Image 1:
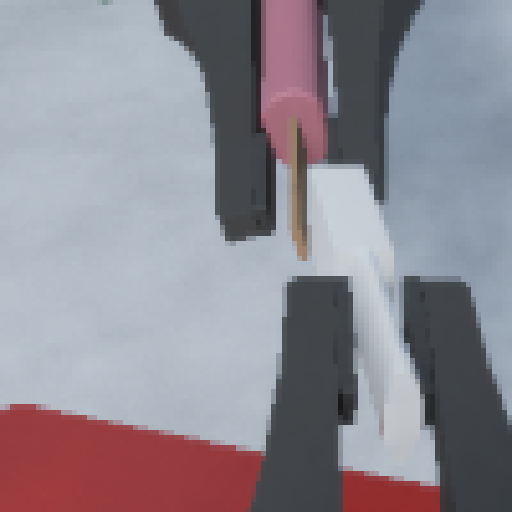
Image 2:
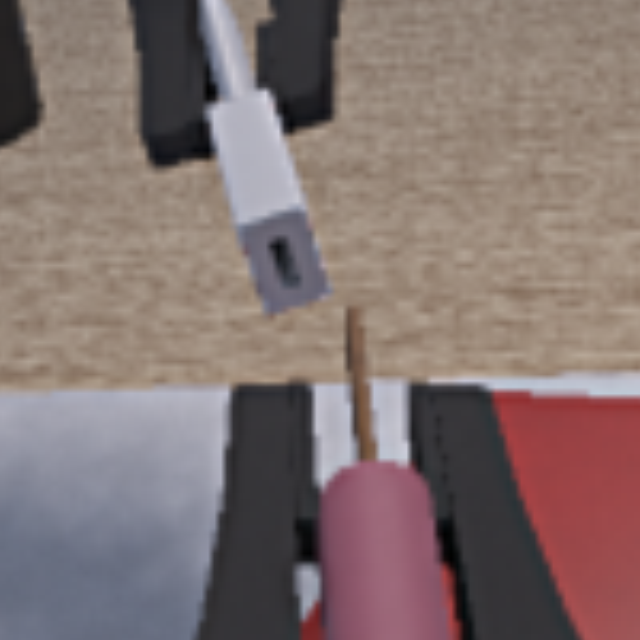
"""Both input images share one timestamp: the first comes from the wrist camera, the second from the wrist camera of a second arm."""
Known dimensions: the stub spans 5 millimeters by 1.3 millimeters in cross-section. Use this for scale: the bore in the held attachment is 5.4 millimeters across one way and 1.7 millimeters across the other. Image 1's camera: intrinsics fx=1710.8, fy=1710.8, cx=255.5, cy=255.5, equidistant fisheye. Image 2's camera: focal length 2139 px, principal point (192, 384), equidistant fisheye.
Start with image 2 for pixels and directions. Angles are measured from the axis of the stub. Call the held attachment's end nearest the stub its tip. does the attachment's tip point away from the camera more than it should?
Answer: yes

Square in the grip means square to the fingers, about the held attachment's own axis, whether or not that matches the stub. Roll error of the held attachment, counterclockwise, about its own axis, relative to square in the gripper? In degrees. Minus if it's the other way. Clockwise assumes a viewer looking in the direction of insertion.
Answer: 0

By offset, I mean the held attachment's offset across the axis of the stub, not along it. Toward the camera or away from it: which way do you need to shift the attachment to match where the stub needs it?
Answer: Away

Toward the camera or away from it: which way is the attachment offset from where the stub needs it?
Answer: Toward

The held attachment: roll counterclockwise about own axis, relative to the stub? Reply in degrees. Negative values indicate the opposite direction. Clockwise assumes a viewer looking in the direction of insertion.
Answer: -17

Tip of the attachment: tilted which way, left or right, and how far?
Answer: 6° to the right
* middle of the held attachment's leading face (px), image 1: (336, 204)
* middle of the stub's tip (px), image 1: (299, 243)
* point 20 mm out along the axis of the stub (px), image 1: (301, 329)
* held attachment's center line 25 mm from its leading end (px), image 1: (364, 293)
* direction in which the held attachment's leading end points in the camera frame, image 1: [-0.08, -0.42, 0.91]
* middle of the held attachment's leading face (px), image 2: (284, 263)
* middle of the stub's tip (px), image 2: (352, 328)
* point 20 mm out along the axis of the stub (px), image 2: (342, 232)
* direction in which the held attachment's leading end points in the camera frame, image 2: [0.10, 0.55, -0.83]
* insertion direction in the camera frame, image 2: [-0.02, 0.50, -0.87]
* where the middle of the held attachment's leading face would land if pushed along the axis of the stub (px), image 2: (285, 275)
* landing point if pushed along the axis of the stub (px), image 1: (335, 195)

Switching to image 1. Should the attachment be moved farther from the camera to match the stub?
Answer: Yes

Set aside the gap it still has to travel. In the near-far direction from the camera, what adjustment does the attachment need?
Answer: Move it farther from the camera.
